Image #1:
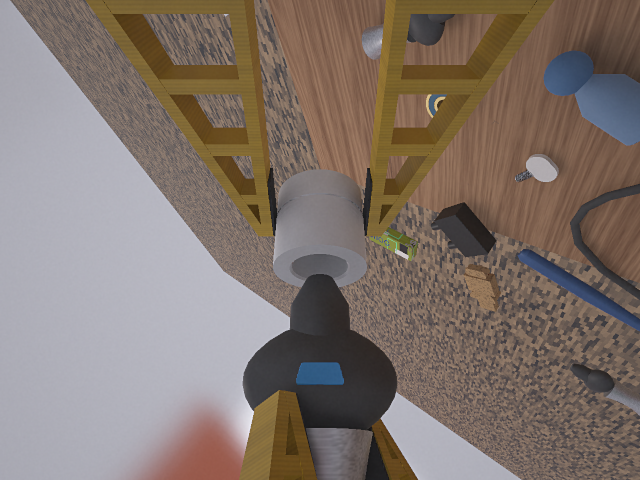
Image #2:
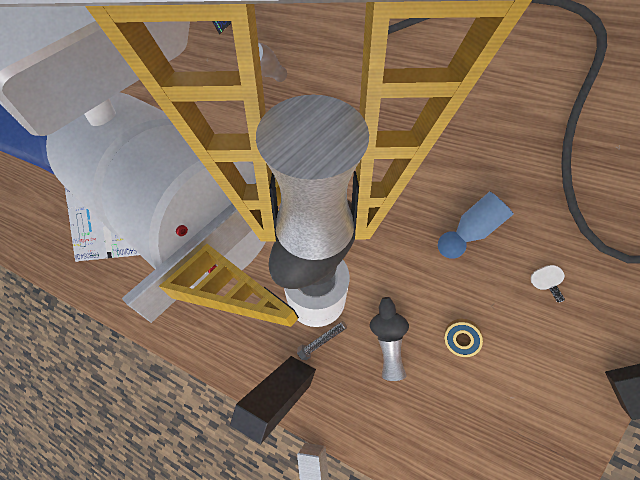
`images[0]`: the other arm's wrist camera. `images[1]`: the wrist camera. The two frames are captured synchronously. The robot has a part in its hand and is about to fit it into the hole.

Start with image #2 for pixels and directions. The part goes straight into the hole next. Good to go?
Yes. It's lined up and straight, so guide it straight in.
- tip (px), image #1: [320, 280]
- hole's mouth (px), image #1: [319, 269]
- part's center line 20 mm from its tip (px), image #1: [320, 361]
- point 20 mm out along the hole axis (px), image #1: [319, 347]
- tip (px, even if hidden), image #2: [315, 273]
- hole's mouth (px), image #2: [315, 276]
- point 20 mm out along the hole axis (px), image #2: [315, 252]
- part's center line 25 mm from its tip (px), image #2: [315, 240]
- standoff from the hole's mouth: 3.1 mm
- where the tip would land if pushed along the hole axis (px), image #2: [315, 276]
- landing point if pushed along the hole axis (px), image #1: [320, 269]
